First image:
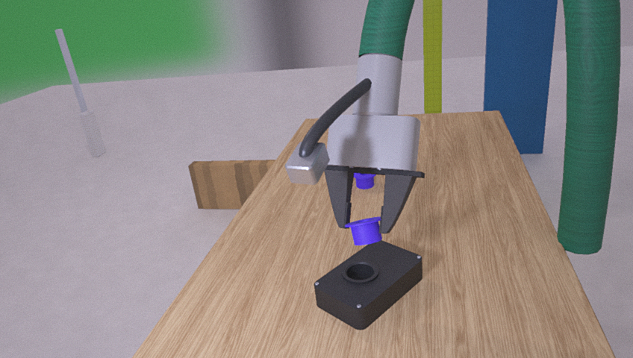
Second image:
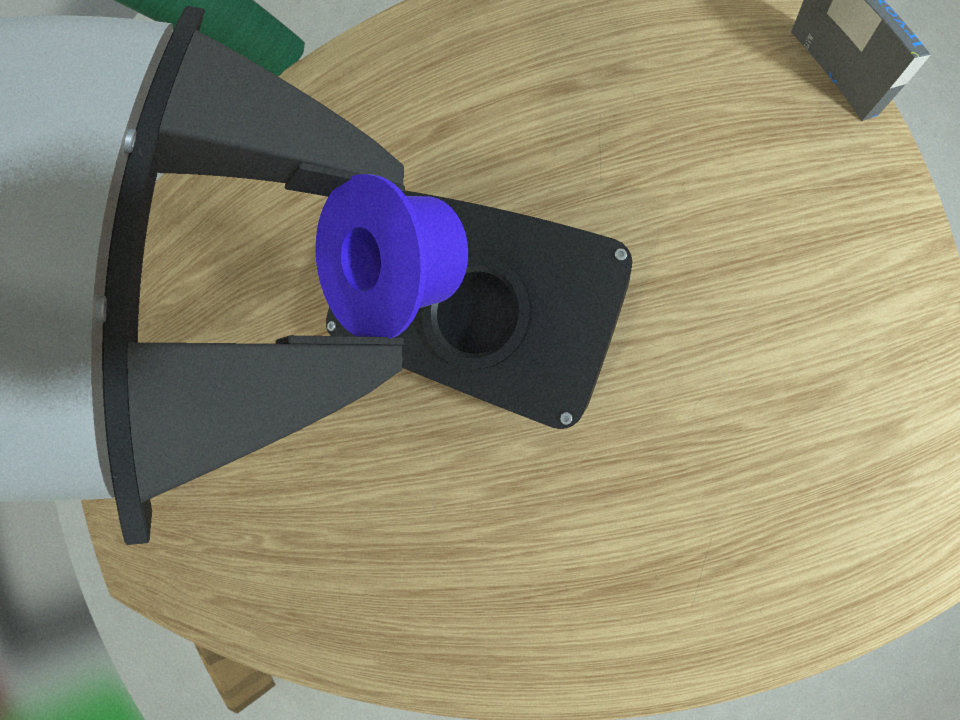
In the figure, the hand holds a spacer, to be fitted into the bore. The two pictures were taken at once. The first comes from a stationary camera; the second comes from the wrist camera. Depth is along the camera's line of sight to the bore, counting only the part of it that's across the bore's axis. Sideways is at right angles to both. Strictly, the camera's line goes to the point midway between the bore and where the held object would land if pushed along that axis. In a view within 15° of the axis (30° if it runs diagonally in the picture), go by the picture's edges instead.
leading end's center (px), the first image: [368, 241]
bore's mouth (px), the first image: [360, 270]
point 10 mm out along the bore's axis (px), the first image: [359, 263]
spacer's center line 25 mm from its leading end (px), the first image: [363, 221]
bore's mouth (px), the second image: [473, 311]
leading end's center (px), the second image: [425, 250]
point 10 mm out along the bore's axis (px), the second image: [464, 308]
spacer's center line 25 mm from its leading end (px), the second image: [359, 259]
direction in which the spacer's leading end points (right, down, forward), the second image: [0.58, -0.28, 0.76]
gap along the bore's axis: 44.0 mm
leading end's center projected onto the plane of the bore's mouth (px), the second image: [473, 277]
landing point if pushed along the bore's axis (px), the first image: [370, 272]
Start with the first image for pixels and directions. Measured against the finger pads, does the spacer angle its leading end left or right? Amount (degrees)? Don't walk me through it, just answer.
right, 16°
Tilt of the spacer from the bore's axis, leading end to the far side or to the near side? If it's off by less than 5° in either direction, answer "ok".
near side
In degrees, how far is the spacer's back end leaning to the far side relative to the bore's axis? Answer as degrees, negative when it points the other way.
24
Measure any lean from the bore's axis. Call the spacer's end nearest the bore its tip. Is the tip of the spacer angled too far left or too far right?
Too far right
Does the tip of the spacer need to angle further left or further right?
Further left
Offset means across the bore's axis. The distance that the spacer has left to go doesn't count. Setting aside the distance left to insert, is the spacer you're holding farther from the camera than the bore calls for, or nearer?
Nearer
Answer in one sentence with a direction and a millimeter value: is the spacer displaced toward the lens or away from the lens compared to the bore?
It is displaced 5.3 mm toward the lens.
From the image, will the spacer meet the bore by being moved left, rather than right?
Yes
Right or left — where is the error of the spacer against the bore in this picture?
Right
